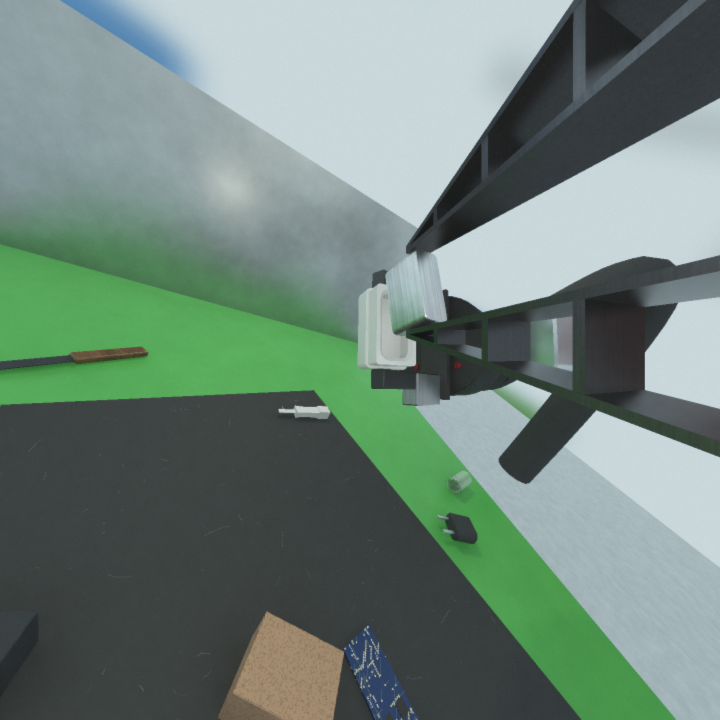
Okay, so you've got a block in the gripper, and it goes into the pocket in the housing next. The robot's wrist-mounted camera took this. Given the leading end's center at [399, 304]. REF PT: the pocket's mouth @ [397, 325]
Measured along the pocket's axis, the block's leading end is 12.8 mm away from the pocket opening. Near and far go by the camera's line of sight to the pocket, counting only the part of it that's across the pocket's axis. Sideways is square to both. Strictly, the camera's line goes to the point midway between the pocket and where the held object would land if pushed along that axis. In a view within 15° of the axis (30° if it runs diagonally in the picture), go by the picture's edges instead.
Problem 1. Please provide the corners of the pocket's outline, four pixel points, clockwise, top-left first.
[384, 291], [409, 295], [409, 358], [383, 356]

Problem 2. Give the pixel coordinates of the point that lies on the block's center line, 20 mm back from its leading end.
[428, 286]

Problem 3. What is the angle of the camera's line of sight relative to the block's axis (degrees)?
48 degrees

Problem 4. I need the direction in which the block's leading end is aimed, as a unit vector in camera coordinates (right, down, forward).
[-0.53, 0.21, 0.82]

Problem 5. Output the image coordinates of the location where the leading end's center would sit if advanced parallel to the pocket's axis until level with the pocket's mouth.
[387, 311]

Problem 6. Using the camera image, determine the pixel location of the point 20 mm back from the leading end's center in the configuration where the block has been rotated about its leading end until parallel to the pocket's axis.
[422, 291]

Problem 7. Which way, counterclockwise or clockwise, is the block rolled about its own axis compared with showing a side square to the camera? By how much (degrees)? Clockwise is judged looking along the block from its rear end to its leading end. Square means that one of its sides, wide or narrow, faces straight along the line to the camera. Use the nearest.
Clockwise, 30 degrees

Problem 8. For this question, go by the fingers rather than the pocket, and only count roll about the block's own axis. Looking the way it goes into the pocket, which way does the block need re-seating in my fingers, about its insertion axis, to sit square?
Counterclockwise

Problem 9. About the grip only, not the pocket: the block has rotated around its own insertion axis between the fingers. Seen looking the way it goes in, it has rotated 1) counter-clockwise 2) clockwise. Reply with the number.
2

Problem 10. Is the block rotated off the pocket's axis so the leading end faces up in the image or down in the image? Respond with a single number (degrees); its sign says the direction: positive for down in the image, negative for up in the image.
2

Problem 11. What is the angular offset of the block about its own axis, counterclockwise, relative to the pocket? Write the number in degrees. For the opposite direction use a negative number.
3

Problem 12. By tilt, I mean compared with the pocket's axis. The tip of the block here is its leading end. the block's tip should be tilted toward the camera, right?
no

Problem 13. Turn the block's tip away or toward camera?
away

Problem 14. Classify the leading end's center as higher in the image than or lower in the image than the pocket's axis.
Higher

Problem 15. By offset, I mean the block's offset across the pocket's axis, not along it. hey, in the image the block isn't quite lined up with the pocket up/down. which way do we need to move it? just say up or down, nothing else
down

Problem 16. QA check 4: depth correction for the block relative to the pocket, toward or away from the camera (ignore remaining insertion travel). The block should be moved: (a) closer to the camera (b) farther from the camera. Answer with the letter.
b

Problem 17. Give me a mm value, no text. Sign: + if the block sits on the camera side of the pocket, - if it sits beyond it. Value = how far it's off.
2.0
